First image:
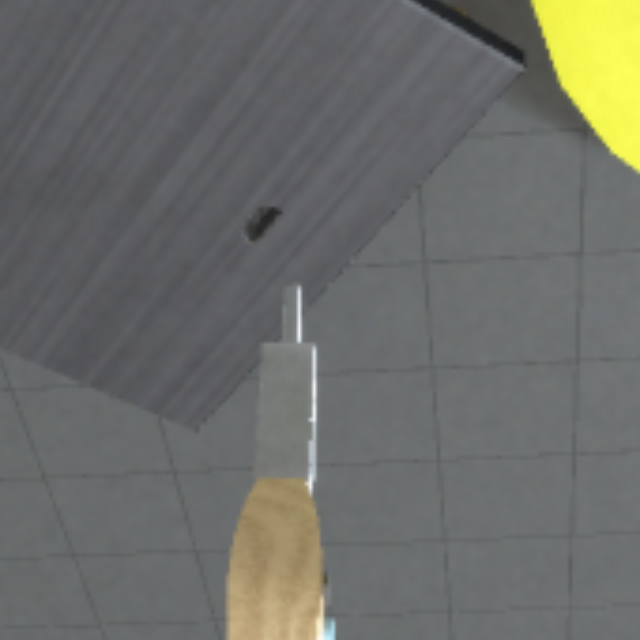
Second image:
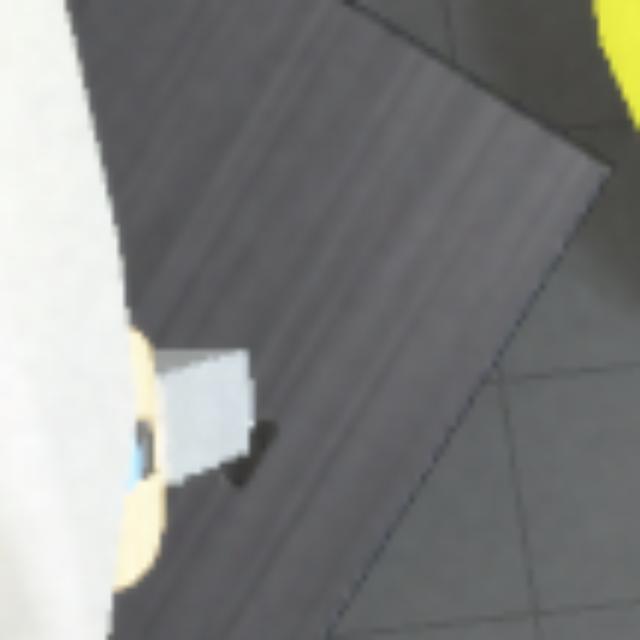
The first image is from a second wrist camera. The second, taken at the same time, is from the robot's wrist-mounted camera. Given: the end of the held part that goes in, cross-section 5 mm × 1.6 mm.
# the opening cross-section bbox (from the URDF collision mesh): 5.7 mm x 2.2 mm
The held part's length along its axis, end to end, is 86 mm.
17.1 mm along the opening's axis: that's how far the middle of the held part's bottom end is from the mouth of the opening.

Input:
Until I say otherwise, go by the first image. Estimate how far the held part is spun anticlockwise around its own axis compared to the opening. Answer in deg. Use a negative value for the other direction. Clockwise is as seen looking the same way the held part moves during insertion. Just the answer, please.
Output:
33
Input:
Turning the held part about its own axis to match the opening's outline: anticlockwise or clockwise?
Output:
Clockwise
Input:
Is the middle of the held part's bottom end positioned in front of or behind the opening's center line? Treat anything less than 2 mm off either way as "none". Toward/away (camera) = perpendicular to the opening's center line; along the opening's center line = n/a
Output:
In front
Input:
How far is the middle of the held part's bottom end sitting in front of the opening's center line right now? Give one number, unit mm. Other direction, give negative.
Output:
6
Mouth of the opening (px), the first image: x=258, y=223
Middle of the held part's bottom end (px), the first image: x=292, y=300
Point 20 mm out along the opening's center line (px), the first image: x=250, y=363
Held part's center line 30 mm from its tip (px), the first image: x=281, y=543
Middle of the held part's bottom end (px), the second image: x=239, y=389
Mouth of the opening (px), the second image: x=244, y=451
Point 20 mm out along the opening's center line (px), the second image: x=163, y=486
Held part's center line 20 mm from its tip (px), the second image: x=148, y=420
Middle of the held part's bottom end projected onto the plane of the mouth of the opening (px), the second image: x=302, y=367
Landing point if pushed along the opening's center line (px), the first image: x=298, y=180
